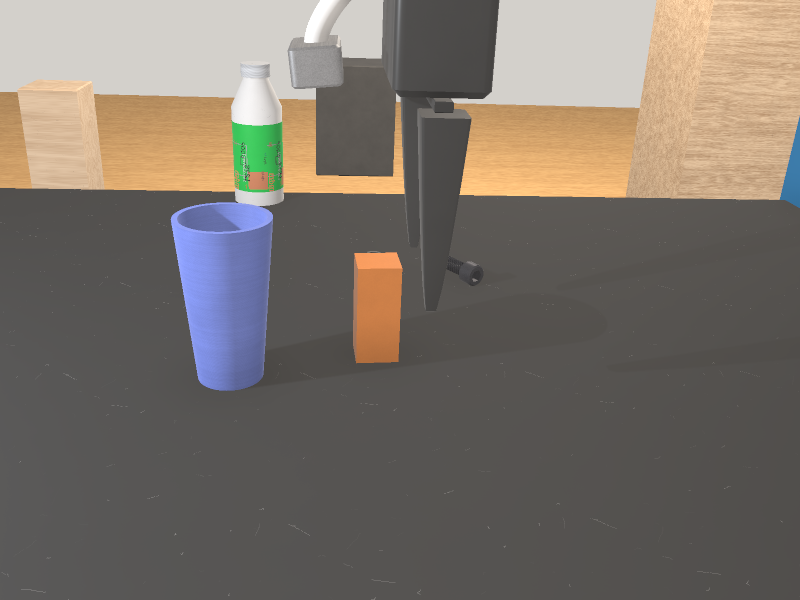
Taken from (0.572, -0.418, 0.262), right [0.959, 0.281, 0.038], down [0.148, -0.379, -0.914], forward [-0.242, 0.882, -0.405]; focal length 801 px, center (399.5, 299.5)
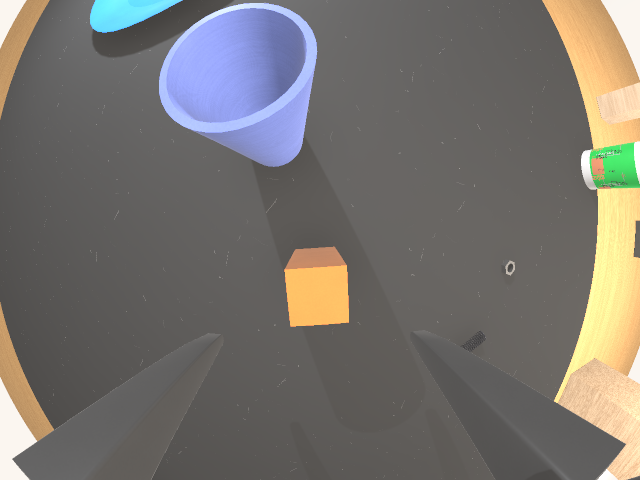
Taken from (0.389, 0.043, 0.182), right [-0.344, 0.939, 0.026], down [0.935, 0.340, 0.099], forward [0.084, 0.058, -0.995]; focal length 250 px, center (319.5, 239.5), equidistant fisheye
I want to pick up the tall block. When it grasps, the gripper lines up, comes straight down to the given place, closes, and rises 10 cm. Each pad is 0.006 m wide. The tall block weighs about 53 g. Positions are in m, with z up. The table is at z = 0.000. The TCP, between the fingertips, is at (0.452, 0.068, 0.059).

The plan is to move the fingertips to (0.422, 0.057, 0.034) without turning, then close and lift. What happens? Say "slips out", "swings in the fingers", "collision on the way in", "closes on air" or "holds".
holds

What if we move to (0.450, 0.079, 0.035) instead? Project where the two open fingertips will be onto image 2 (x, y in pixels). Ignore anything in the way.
(252, 324) and (412, 320)

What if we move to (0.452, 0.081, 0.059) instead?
(243, 346) and (427, 339)
